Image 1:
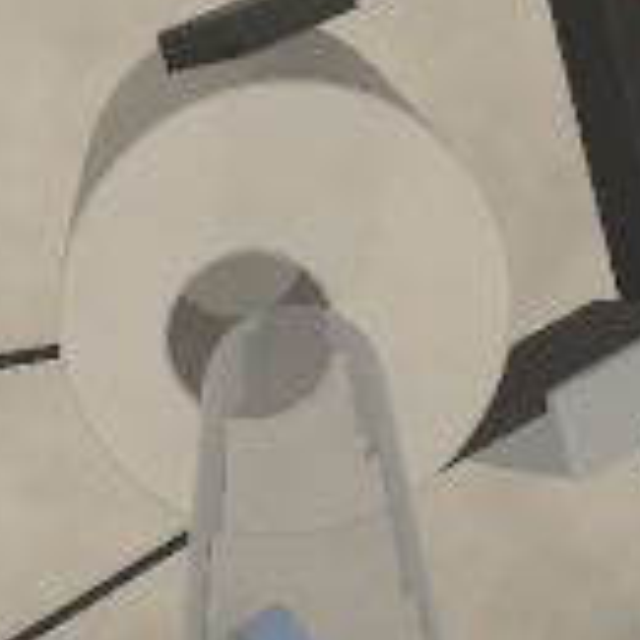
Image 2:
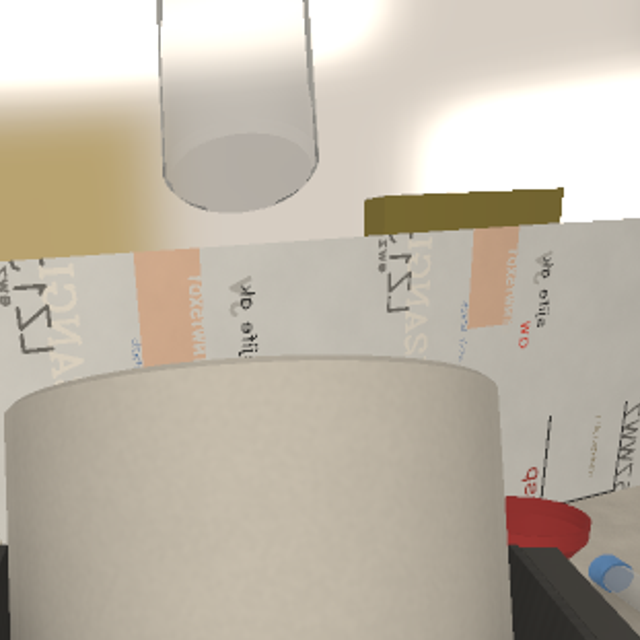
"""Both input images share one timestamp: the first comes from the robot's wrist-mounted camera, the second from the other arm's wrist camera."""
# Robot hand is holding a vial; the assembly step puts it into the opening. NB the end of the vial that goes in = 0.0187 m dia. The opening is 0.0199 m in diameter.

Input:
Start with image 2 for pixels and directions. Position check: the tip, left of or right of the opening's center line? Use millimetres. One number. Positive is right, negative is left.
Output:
2
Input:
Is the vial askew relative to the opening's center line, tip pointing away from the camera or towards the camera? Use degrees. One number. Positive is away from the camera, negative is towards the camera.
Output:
-3
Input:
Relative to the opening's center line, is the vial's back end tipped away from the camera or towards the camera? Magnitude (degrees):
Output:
away, 3°
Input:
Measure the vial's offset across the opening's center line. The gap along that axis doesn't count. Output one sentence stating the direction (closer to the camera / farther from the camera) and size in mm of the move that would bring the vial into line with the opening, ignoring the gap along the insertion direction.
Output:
Move it 3 mm farther from the camera.
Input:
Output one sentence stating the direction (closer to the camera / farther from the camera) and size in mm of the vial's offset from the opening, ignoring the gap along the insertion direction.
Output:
The vial is 3 mm closer to the camera.
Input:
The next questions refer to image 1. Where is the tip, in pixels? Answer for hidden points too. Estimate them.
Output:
(294, 391)
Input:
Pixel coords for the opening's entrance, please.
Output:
(251, 340)
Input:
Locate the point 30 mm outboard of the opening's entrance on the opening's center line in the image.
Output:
(267, 421)
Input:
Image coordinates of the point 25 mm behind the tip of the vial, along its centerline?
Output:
(300, 482)
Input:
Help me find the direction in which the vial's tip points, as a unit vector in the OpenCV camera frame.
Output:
[0.03, -0.48, 0.88]
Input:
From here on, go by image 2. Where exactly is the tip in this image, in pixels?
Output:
(240, 177)
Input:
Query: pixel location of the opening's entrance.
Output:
(235, 417)
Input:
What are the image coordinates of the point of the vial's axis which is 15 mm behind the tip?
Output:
(234, 61)
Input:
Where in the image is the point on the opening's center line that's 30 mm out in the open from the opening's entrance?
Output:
(224, 179)
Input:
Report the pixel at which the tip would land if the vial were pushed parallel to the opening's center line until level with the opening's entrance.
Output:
(251, 412)
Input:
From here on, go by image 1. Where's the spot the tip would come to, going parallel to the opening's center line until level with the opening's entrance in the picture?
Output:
(275, 318)
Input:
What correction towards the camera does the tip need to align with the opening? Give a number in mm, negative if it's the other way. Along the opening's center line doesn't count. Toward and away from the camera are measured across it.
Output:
-2
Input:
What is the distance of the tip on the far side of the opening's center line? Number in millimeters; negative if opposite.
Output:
-2
